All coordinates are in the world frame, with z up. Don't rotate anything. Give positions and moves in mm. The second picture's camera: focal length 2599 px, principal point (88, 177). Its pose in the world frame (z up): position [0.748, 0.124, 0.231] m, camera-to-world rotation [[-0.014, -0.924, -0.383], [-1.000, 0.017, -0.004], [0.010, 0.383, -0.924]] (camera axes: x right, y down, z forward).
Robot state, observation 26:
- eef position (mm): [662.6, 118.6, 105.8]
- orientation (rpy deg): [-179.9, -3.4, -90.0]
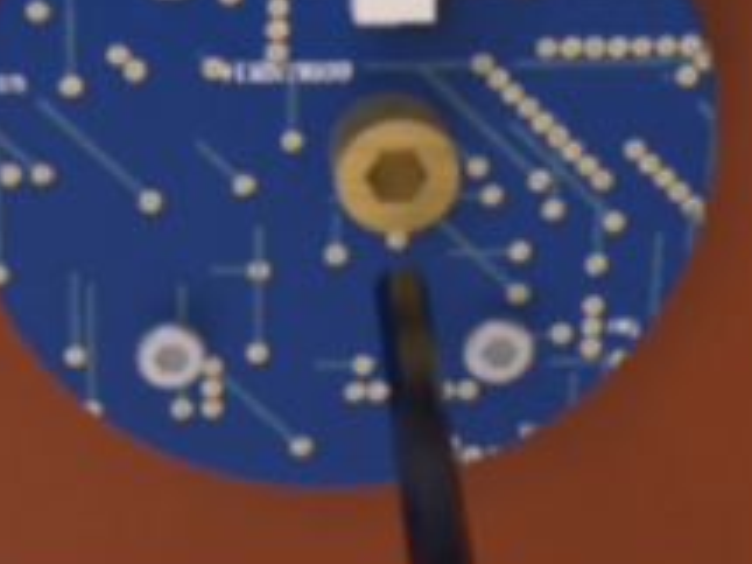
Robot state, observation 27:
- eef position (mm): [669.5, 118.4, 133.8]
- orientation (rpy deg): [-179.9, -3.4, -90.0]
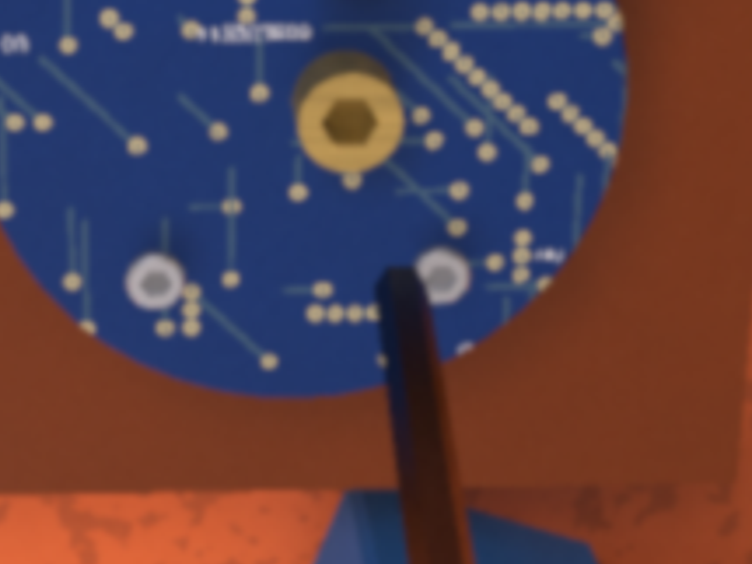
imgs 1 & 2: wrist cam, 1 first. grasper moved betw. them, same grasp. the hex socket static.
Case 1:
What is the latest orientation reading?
[-179.9, -3.4, -90.0]
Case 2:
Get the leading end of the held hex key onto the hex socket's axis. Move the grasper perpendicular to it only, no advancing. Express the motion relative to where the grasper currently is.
[0.6, 0.4, 0.0]
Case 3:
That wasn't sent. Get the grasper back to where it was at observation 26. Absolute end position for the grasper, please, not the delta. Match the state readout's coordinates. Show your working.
Now at [669.5, 118.4, 133.8]
Move by [-6.9, 0.2, -28.0]
x: 669.5 - 6.9 = 662.6
y: 118.4 + 0.2 = 118.6
z: 133.8 - 28.0 = 105.8
So: [662.6, 118.6, 105.8]
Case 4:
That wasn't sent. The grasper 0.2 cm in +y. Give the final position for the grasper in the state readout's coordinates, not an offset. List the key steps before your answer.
Now at [669.5, 118.4, 133.8]
Move by [0.0, 2.0, 0.0]
x: 669.5 + 0.0 = 669.5
y: 118.4 + 2.0 = 120.4
z: 133.8 + 0.0 = 133.8
So: [669.5, 120.4, 133.8]
